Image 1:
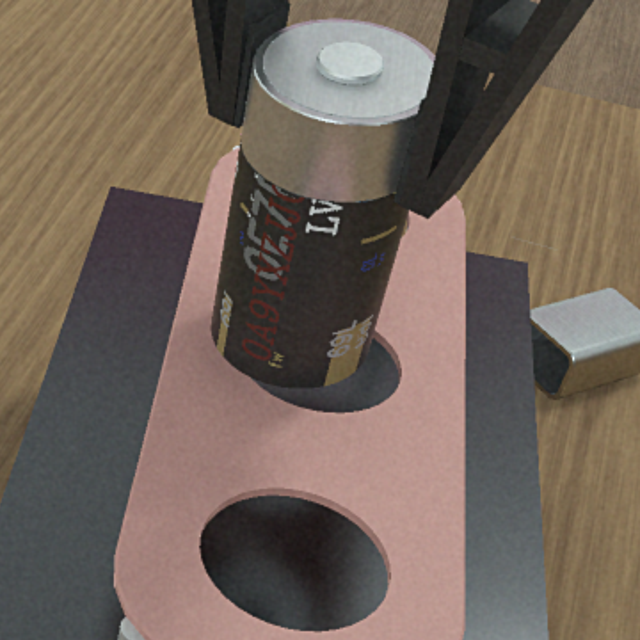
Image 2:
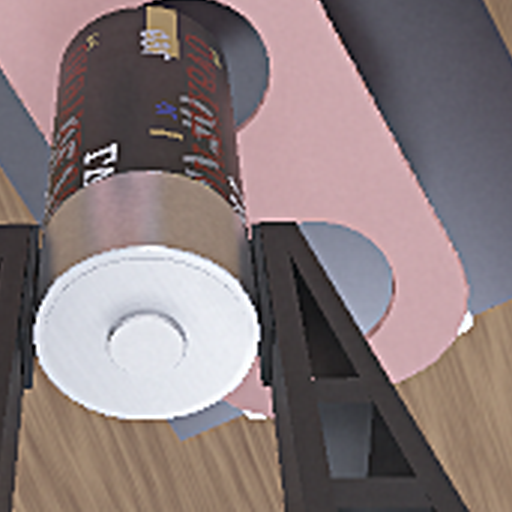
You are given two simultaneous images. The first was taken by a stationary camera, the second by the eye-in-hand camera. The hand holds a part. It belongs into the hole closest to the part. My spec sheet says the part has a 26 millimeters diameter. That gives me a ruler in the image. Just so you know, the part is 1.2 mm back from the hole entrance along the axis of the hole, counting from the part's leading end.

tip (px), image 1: (289, 334)
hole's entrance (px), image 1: (319, 357)
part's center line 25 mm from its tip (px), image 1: (316, 213)
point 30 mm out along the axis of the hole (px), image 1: (365, 202)
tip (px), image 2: (143, 77)
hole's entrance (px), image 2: (183, 74)
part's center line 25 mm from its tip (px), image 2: (144, 189)
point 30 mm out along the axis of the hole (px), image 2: (191, 191)
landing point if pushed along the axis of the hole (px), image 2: (143, 73)
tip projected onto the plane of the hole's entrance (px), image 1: (287, 340)

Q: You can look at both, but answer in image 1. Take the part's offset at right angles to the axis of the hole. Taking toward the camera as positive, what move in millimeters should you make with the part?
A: 2.5 mm

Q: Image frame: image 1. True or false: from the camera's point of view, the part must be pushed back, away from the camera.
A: False

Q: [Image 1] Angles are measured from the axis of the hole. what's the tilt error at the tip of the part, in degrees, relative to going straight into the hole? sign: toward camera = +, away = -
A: -5.1°

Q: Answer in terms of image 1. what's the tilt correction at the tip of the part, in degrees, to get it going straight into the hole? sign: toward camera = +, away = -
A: +5.1°

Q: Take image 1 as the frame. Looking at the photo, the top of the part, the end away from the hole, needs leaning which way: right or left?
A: right

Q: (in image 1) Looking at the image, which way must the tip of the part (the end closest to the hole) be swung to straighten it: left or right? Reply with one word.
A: left

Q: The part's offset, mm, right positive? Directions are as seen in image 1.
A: -5.6 mm

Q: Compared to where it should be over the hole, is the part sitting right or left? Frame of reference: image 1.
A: left
